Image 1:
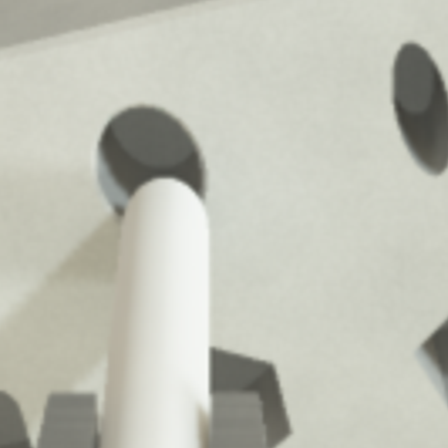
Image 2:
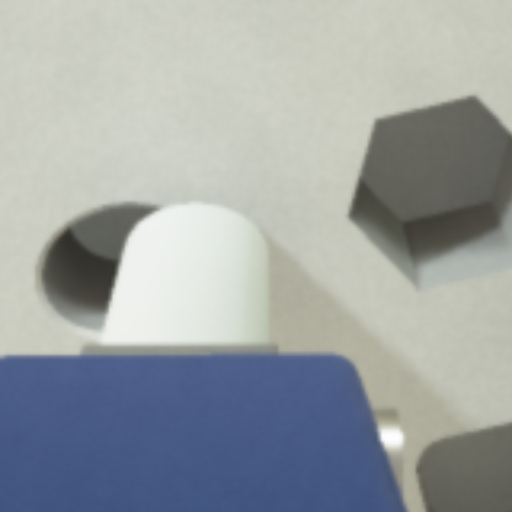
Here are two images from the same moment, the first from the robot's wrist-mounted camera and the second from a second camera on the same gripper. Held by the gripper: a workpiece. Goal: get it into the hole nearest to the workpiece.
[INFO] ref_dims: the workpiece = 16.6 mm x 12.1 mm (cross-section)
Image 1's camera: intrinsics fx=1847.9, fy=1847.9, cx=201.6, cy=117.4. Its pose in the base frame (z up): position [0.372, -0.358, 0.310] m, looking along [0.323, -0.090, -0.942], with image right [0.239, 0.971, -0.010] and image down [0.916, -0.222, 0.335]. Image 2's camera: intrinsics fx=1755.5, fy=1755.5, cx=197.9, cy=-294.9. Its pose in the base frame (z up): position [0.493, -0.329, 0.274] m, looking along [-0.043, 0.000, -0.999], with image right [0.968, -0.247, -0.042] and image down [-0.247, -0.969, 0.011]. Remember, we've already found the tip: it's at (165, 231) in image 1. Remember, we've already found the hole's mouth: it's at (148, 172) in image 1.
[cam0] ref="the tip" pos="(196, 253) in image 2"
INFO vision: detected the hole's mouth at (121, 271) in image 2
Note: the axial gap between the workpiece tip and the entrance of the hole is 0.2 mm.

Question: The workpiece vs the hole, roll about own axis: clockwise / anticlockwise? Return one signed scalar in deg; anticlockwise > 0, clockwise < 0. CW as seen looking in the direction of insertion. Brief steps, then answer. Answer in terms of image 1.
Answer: Across its tip, its midline runs from (128, 231) to (201, 231)
Matched to the hole, that would run from (129, 239) to (200, 223)
So it's rolled about 14° clockwise
Final answer: -14
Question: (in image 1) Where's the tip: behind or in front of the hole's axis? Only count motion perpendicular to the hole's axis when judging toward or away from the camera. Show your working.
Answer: Image 1: tip at (165, 231), hole at (148, 172)
Image 2: tip at (196, 253), hole at (121, 271)
Let g be the gap along the axis, d the offset away from image 1's camera, and s the offset to the right in image 1
s ≈ 3.0 mm
In image 1 it looks 8.0 mm out along the axis: 0.36 g + 0.93 d - 0.01 s = 8.0
In image 2 it looks -4.1 mm out along the axis: 0.33 g - 0.16 d - 0.93 s = -4.1
Solving: g = 0.2 mm, d = 8.6 mm
Final answer: Behind
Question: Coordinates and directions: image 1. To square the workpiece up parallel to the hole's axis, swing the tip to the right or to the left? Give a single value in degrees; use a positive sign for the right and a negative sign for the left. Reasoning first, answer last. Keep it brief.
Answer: Tip at (165, 231)
50 mm back along its center line: (156, 404)
If it were straight, that would be at (152, 403)
The difference has a component of 4.5 px to the right
At about 8.75 px/mm, that's 4.5 / 8.75 = 0.5 mm
Its back end leans asin(0.5 / 50) = 1° that way, so its tip points to the left
Final answer: +1
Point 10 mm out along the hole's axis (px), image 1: (145, 199)
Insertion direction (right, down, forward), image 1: [0.01, -0.34, 0.94]
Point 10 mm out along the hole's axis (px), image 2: (113, 301)
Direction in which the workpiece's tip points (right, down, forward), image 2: [0.04, 0.00, 1.00]
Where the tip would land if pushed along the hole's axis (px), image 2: (196, 253)
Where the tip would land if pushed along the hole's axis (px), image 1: (165, 230)
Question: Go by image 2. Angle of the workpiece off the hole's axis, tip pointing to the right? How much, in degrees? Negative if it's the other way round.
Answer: 0
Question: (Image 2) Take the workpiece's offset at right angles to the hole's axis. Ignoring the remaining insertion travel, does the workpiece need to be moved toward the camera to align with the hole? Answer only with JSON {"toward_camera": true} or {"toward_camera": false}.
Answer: {"toward_camera": false}
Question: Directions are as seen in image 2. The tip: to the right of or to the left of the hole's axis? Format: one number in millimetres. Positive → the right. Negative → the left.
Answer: +8.1
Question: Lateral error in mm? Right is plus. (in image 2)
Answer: 8.1 mm
